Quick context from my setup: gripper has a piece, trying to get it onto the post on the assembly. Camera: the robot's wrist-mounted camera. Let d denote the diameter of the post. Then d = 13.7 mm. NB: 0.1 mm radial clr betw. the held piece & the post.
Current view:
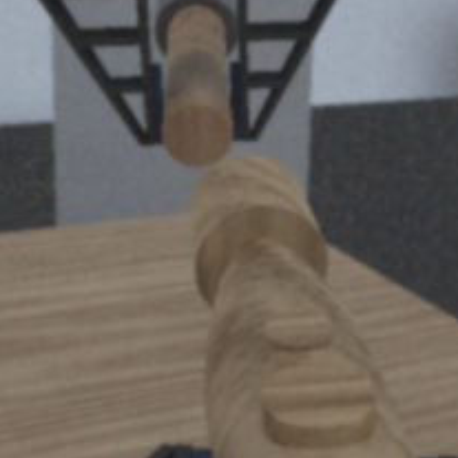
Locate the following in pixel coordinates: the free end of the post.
[197, 136]
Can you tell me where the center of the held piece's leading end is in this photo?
[247, 208]
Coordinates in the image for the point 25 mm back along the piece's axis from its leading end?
[263, 273]
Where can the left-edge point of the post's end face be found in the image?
[162, 138]
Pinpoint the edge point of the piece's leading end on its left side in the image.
[189, 212]
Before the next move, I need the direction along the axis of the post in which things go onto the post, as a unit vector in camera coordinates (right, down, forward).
[-0.06, -0.50, 0.86]
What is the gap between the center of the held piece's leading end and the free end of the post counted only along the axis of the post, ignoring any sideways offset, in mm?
28.9
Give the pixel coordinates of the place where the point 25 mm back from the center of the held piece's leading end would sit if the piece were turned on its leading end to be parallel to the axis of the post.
[255, 299]
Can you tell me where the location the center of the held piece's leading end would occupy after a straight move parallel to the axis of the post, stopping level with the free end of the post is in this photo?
[239, 130]
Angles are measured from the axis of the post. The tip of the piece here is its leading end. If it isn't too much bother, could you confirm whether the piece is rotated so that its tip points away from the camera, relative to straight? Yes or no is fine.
Yes
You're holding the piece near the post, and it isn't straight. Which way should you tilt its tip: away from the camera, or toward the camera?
toward
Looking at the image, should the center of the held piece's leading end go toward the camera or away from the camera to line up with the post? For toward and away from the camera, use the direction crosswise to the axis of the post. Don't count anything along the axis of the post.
Away
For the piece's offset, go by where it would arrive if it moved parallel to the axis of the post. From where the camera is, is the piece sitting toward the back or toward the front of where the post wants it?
front
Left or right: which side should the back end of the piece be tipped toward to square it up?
Left
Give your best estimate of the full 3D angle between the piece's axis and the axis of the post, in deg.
10
